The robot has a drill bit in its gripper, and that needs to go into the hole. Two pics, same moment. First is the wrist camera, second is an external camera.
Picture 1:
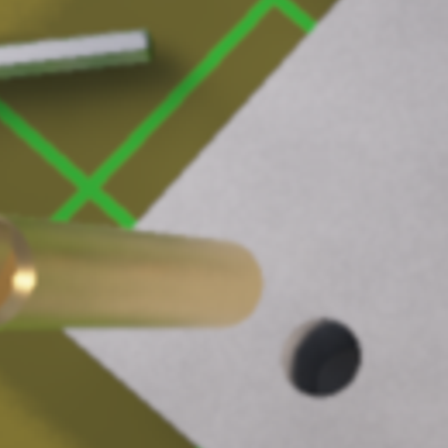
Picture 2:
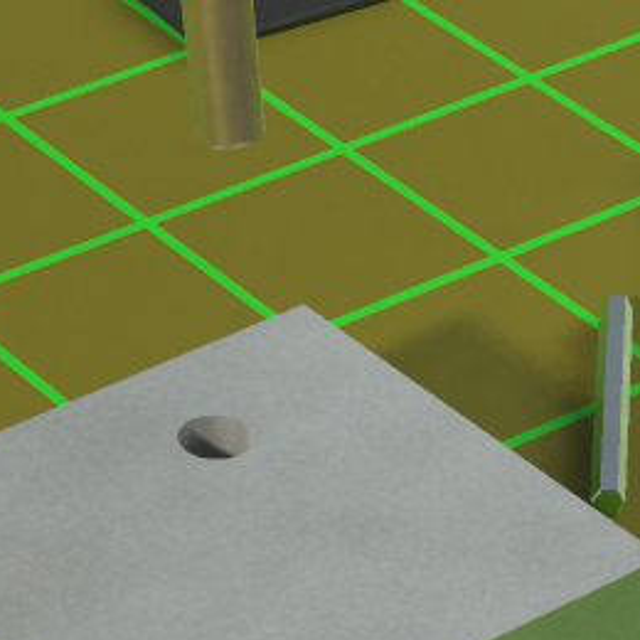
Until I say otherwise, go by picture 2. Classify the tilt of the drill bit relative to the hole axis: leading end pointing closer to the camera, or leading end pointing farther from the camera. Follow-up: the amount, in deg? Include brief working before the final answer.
If it were straight, the drill bit would be seen about 59° from end-on
It's seen about 72° from end-on
Its rear end leans 72 - 59 = 13° farther from the camera, so its leading end points closer to the camera
=> 13 degrees closer

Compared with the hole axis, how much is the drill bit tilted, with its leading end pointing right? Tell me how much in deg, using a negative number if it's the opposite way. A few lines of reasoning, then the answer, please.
Leading end at (231, 140)
10 mm back along its center line: (221, 50)
If it were straight, that would be at (234, 58)
The difference has a component of 12.5 px left
At about 9.44 px/mm, that's 12.5 / 9.44 = 1.3 mm
Its rear end leans asin(1.3 / 10) = 7° that way, so its leading end points right
=> +7
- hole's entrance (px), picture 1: (321, 357)
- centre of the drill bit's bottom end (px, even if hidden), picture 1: (225, 284)
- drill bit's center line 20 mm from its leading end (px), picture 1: (109, 278)
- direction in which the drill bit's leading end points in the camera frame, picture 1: [0.20, 0.05, 0.98]
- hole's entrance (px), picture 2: (215, 437)
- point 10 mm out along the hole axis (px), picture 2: (218, 363)
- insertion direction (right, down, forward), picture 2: [0.00, 0.77, 0.64]
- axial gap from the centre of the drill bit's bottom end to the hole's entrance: 37.9 mm
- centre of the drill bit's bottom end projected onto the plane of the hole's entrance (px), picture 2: (220, 430)
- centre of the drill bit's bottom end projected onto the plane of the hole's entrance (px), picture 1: (308, 354)

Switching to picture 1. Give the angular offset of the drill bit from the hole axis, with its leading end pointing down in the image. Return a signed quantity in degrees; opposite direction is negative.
-10

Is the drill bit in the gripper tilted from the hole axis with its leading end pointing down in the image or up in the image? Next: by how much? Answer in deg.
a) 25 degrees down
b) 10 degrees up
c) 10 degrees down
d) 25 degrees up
b
